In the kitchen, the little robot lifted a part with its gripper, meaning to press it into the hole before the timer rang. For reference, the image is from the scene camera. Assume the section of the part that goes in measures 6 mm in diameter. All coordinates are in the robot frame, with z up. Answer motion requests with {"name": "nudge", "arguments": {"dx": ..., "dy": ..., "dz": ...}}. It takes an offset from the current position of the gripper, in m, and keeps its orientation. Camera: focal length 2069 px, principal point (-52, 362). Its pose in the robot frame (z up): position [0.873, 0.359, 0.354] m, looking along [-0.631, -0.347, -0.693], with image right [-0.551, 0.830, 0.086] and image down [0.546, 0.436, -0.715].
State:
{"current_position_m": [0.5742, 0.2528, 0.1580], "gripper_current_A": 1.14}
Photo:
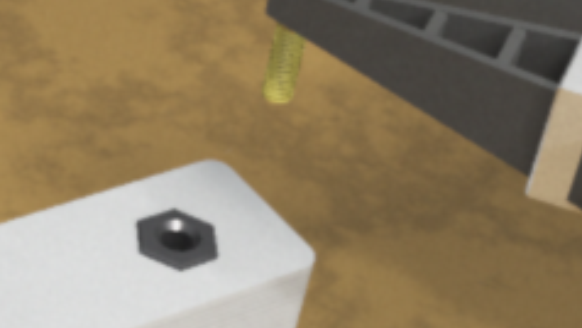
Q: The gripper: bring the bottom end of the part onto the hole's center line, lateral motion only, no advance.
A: {"name": "nudge", "arguments": {"dx": 0.0023, "dy": -0.0122, "dz": 0.0000}}
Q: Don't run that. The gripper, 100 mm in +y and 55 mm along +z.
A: {"name": "nudge", "arguments": {"dx": 0.0000, "dy": 0.1000, "dz": 0.0550}}
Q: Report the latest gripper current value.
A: 1.14 A
